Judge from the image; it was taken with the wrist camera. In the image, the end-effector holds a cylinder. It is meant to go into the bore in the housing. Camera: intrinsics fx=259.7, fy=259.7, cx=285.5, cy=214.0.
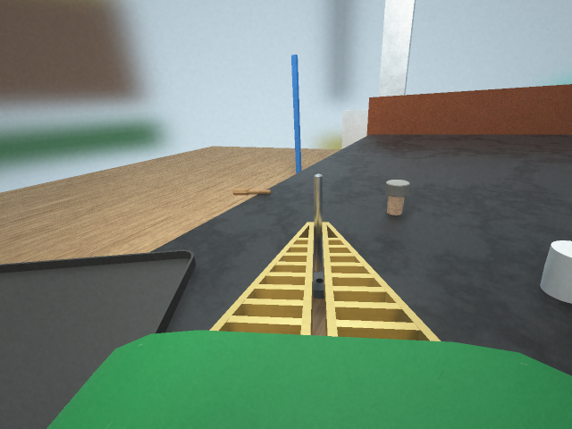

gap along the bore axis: 6.8 mm
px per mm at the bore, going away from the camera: 1.0

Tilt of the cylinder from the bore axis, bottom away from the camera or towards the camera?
towards

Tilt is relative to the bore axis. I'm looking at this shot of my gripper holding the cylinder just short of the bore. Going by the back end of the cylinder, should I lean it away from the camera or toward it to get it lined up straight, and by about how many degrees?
Toward the camera, 2°
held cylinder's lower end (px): [317, 270]
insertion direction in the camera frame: [0.06, 0.92, 0.39]
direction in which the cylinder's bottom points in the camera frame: [0.04, 0.93, 0.36]
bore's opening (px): [319, 280]
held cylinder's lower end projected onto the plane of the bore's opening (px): [318, 279]
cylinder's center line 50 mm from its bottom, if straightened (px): [317, 192]

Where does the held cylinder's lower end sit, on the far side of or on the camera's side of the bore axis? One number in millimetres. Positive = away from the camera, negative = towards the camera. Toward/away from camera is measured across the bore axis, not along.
0.9

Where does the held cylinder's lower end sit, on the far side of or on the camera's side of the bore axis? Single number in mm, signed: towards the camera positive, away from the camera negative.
-0.9
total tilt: 2°
